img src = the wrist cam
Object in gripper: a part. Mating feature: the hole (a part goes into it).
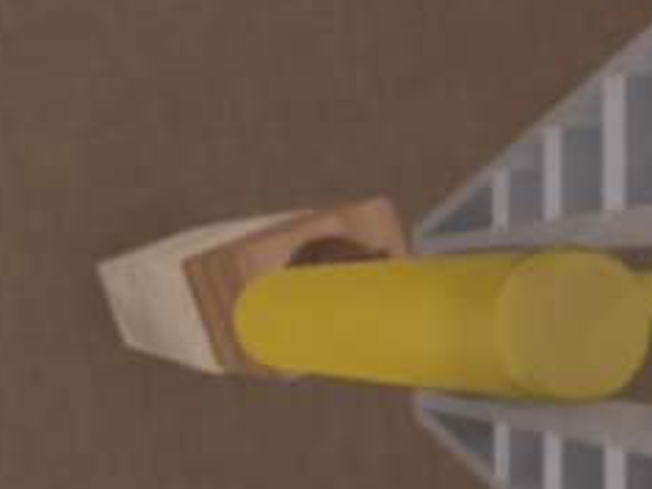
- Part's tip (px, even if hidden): [280, 318]
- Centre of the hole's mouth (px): [335, 288]
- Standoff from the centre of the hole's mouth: 10.7 mm
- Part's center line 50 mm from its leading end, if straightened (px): [475, 322]
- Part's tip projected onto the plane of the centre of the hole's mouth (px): [252, 317]

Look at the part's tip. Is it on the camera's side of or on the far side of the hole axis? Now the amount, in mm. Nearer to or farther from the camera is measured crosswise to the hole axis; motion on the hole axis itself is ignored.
Camera's side, 17.0 mm

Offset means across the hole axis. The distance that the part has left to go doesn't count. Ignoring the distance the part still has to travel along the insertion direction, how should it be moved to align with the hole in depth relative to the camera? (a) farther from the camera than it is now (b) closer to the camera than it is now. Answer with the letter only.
a

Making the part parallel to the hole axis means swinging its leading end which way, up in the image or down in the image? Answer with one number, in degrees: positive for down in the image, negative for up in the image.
0
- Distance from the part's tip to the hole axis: 18.0 mm
